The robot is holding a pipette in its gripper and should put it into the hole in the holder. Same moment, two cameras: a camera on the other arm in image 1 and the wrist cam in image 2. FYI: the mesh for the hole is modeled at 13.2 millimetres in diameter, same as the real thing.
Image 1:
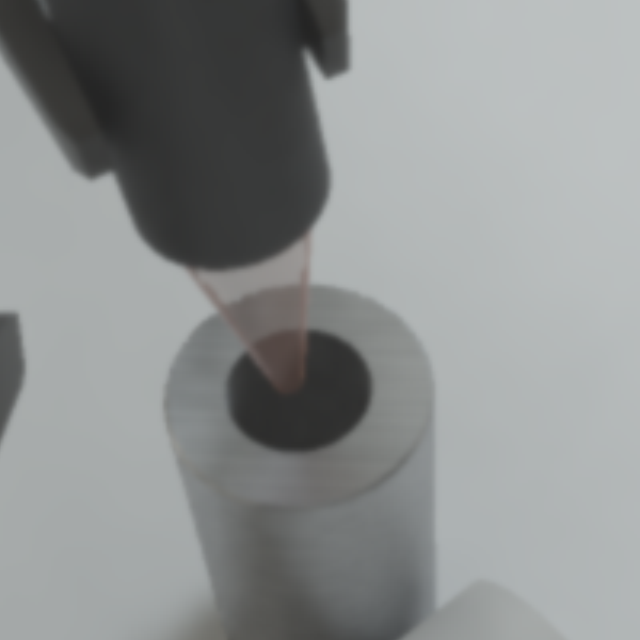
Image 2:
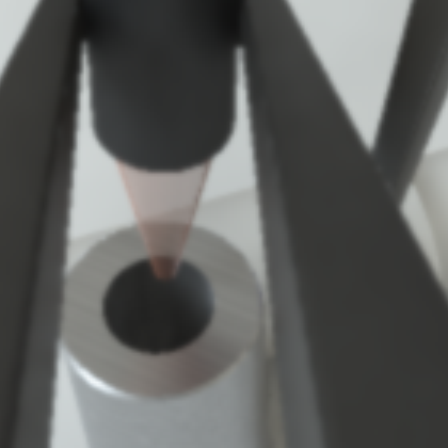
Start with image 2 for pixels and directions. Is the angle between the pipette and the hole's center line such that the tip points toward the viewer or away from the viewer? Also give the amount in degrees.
1 deg away

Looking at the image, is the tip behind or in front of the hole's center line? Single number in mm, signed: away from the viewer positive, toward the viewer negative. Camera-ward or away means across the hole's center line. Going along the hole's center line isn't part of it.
+1.4
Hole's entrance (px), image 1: (298, 389)
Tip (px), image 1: (289, 381)
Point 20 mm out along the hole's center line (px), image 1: (278, 248)
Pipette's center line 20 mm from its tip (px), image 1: (246, 241)
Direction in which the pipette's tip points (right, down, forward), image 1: [0.11, 0.56, 0.82]
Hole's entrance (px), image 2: (158, 303)
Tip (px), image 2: (165, 270)
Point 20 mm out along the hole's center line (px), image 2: (140, 195)
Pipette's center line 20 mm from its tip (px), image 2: (164, 157)
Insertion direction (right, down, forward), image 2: [0.10, 0.75, 0.65]
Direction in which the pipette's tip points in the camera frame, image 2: [0.02, 0.75, 0.66]
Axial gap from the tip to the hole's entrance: 4.1 mm
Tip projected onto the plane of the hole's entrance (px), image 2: (168, 291)
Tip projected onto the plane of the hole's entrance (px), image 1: (293, 407)
